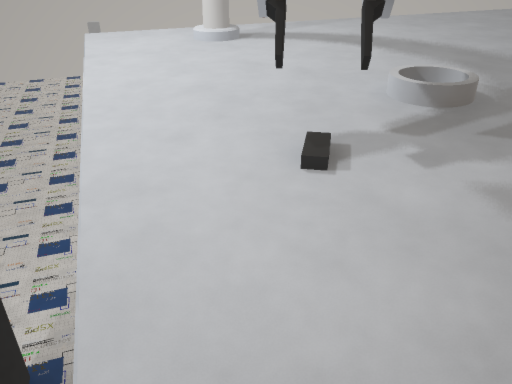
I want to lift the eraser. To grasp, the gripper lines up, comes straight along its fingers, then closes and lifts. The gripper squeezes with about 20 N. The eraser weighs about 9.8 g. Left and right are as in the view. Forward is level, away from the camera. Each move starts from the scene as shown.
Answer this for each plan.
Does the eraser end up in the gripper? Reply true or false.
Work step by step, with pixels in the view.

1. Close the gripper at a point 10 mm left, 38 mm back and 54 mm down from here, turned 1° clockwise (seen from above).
Open fingertips: (270, 139) and (352, 142)
Their height above the table: 15 mm
Way in: clear.
The fingers overlap it by 5 mm from their tips.
Width at the pads: 20 mm
Once gripped, the pads press on it head-on.
Weight: about 9.8 g
Center of mass: (316, 149)
The pads can hold that.
Answer: true

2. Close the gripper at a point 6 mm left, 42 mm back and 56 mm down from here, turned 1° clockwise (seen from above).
Open fingertips: (276, 143) and (358, 147)
Their height above the table: 13 mm
Way in: clear.
The fingers overlap it by 8 mm from their tips.
Width at the pads: 20 mm
Once gripped, the pads press on it head-on.
Weight: about 9.8 g
Center of mass: (316, 149)
The pads can hold that.
Answer: true

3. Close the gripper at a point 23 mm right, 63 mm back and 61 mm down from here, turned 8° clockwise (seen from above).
Open fingertips: (315, 158) and (402, 167)
Their height above the table: 7 mm
Way in: a finger hits the eraser at (318, 145).
Answer: false

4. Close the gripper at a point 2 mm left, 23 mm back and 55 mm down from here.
Open fingertips: (280, 134) and (359, 137)
Their height above the table: 14 mm
Way in: clear.
The fingers overlap it by 7 mm from their tips.
Width at the pads: 20 mm
Once gripped, the pads press on it about 5° from head-on.
Weight: about 9.8 g
Center of mass: (316, 149)
The pads can hold that.
Answer: true

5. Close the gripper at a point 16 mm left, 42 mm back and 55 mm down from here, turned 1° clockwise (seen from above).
Open fingertips: (264, 142) and (346, 146)
Their height above the table: 13 mm
Way in: clear.
The fingers overlap it by 7 mm from their tips.
Width at the pads: 20 mm
Once gripped, the pads press on it head-on.
Weight: about 9.8 g
Center of mass: (316, 149)
The pads can hold that.
Answer: true

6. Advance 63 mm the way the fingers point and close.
Open fingertips: (277, 132) and (361, 134)
Their height above the table: 24 mm
Way in: clear.
Between the pads: nothing. They close 8 mm short of it.
Answer: false

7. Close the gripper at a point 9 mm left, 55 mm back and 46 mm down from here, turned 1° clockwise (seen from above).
Open fingertips: (273, 139) and (359, 142)
Their height above the table: 22 mm
Way in: clear.
Between the pads: nothing. They close 5 mm short of it.
Answer: false
